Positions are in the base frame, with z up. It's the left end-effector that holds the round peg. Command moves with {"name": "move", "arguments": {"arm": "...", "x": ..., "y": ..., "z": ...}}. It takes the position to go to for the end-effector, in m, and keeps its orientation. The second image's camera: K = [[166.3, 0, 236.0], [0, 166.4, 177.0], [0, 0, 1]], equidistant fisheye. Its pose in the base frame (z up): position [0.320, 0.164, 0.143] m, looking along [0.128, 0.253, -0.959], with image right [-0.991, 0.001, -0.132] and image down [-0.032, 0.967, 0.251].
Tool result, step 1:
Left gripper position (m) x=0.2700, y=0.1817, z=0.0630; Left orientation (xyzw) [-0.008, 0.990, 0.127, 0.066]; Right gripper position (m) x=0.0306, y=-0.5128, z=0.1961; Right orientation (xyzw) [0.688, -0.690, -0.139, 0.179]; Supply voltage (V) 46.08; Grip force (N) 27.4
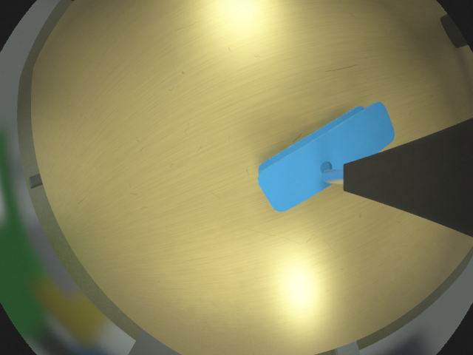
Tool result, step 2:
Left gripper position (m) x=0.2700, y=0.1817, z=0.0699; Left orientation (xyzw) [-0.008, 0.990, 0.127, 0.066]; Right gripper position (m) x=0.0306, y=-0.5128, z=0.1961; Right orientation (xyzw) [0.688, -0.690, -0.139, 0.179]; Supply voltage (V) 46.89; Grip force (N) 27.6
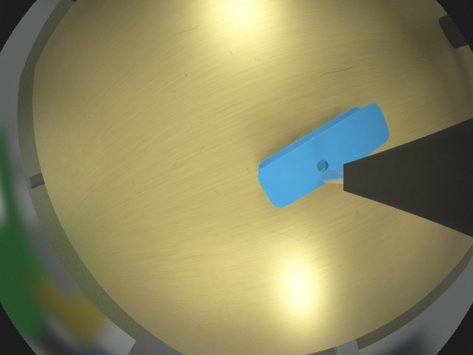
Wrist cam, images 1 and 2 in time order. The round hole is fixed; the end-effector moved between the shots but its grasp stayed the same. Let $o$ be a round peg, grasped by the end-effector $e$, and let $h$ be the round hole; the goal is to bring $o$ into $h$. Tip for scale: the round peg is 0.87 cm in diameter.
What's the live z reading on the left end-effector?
0.0699 m
